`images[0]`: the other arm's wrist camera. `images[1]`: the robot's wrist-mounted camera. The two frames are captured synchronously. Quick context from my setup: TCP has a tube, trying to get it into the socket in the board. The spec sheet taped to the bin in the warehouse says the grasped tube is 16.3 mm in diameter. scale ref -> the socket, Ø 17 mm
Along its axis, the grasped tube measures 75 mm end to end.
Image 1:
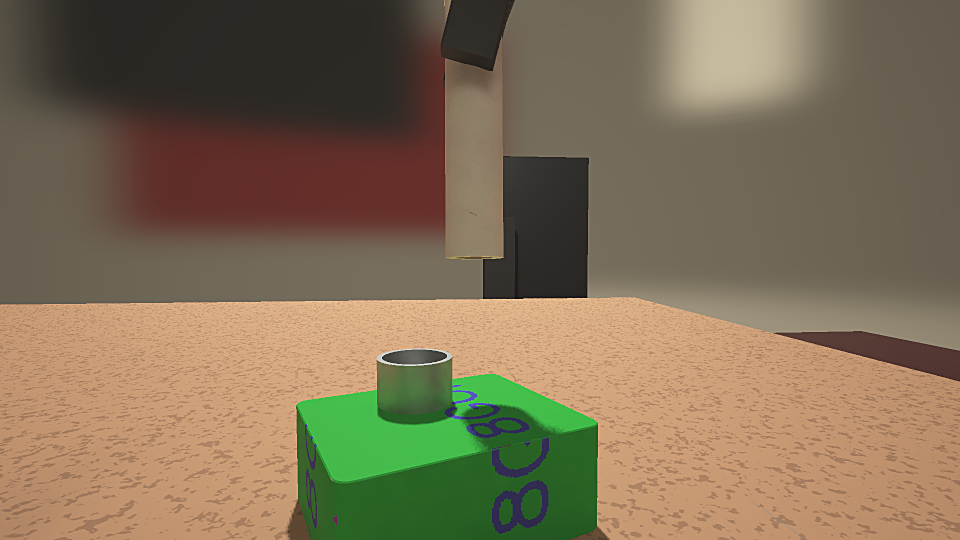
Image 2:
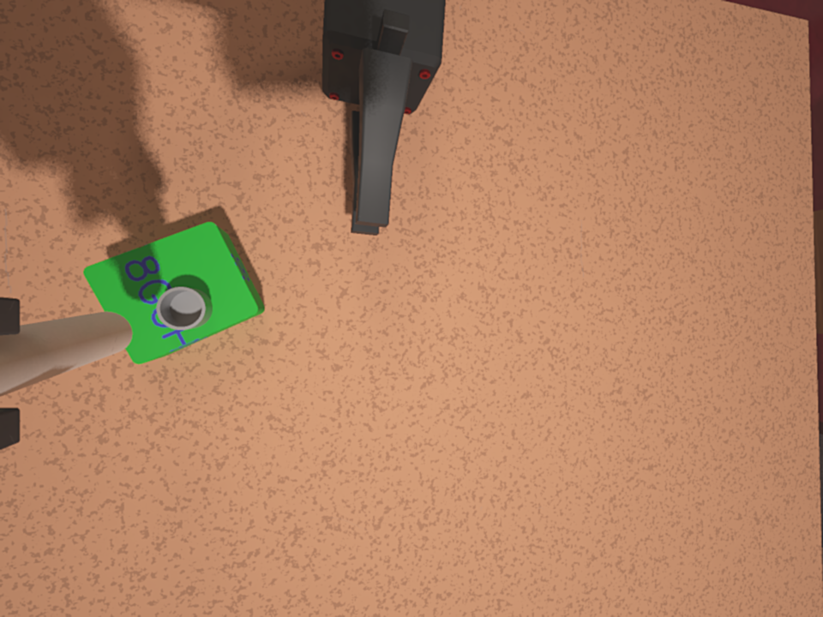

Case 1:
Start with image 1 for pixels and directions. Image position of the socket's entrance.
[414, 356]
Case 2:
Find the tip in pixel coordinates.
[474, 257]
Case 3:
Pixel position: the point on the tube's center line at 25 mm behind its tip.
[474, 169]
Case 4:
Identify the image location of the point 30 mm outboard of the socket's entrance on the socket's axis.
[414, 242]
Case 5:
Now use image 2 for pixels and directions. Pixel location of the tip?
[107, 333]
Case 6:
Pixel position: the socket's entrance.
[181, 308]
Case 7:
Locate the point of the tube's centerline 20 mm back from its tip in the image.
[71, 342]
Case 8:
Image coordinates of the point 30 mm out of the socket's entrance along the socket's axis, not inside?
[151, 308]
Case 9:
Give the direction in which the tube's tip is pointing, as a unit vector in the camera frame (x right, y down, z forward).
[-0.25, -0.09, 0.96]
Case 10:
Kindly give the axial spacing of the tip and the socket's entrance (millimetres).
25.7
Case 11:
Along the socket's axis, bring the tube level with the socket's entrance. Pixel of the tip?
[140, 328]
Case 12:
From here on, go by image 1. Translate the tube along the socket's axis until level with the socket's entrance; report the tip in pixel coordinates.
[474, 348]
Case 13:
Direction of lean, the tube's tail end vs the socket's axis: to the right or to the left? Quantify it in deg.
0°
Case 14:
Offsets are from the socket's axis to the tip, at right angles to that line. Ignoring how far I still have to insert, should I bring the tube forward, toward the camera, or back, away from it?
I should bring it forward.
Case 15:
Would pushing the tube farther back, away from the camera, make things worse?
Yes
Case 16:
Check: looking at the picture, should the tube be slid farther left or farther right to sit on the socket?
Farther left
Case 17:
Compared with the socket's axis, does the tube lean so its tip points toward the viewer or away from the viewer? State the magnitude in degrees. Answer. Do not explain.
5° toward
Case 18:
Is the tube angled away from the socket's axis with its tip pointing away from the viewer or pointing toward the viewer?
toward
